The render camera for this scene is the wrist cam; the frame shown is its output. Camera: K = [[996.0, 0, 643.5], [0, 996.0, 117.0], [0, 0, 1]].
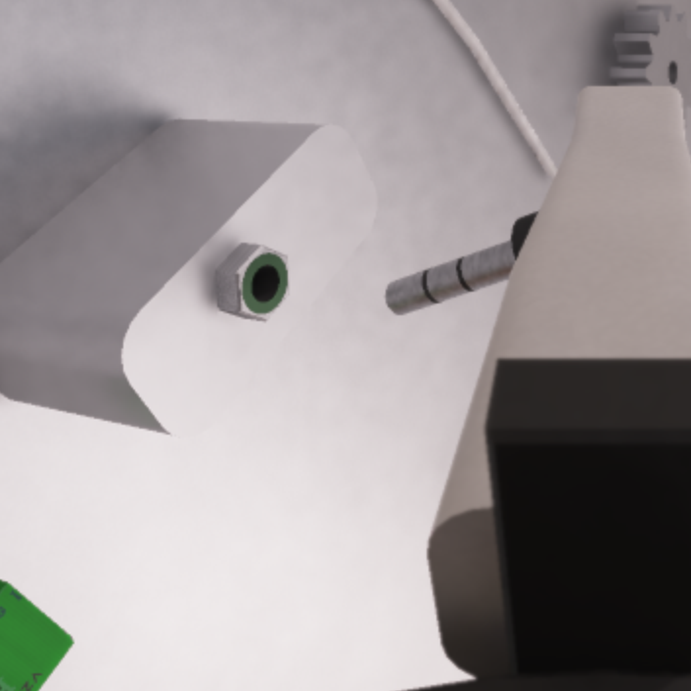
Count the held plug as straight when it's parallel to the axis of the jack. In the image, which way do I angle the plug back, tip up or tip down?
Tip up
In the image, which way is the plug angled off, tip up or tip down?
Tip down
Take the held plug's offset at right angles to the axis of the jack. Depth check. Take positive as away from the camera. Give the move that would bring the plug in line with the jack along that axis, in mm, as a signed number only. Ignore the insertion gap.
-13.4
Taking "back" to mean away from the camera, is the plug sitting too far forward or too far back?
too far back
